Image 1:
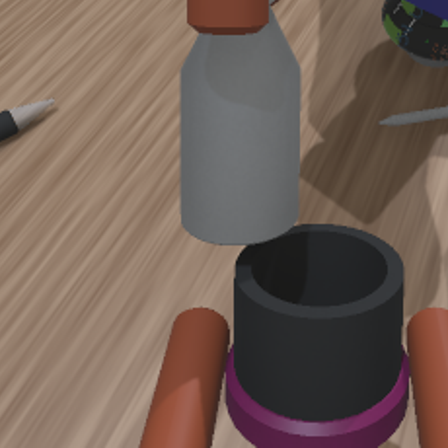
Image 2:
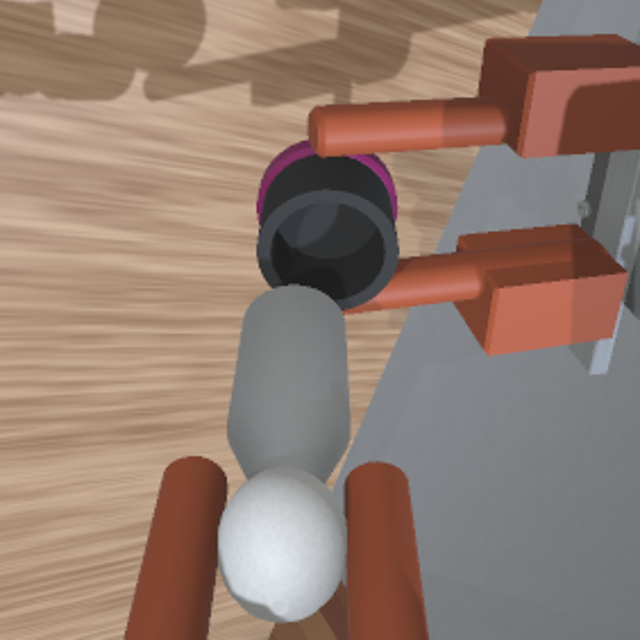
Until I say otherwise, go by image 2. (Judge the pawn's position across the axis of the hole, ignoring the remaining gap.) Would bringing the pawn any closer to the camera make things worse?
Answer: No

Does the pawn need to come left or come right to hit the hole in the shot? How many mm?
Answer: Right, 6.7 mm

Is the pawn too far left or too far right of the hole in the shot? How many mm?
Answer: Left, 6.7 mm
